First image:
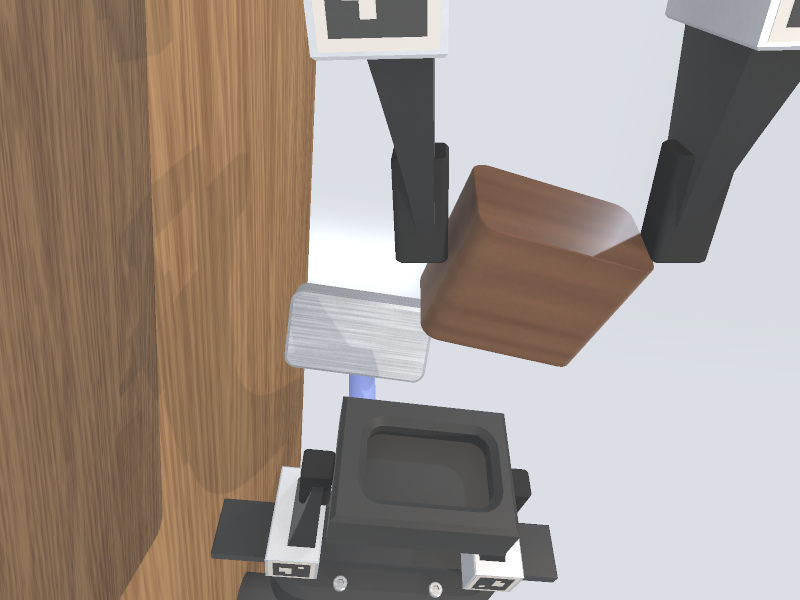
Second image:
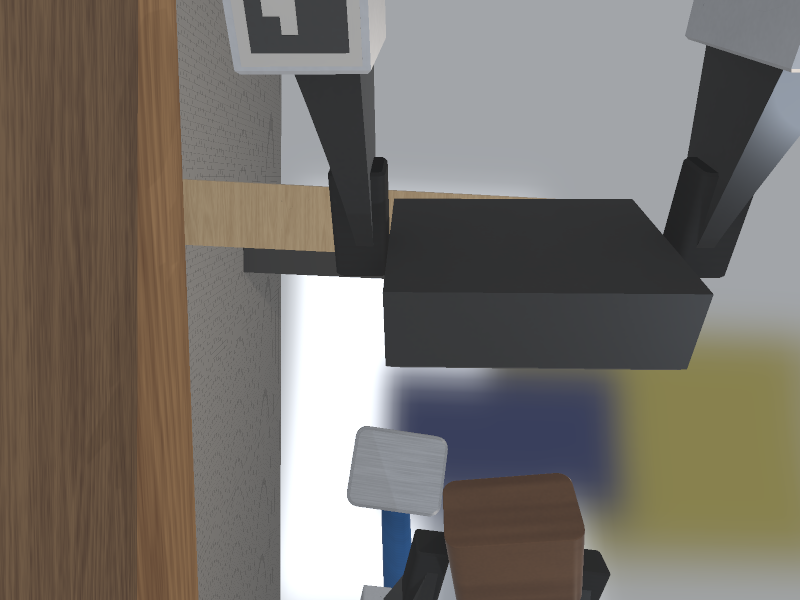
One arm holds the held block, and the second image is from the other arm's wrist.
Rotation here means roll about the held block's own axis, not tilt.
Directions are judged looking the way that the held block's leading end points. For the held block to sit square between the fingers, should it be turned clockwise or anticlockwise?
Clockwise
